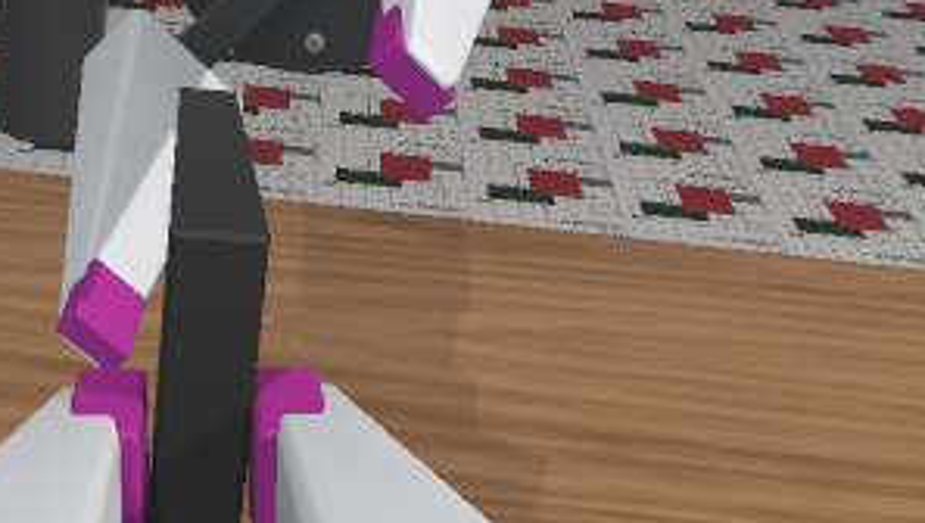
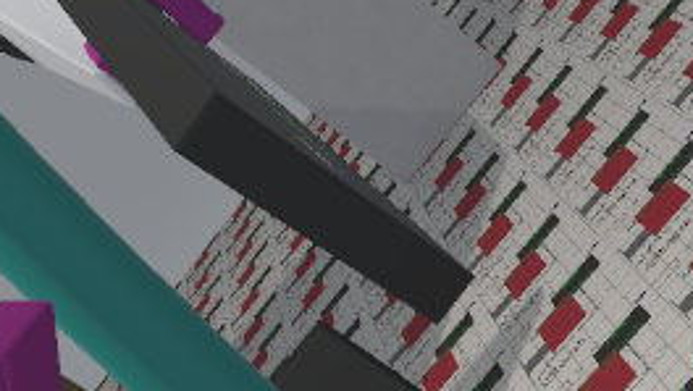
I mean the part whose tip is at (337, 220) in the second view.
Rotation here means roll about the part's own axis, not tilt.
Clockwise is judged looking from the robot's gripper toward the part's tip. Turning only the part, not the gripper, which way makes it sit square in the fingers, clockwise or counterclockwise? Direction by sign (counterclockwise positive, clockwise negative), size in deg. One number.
+5
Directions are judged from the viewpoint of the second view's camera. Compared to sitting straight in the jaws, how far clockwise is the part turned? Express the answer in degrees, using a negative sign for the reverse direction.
-5
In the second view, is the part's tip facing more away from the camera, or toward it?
Toward
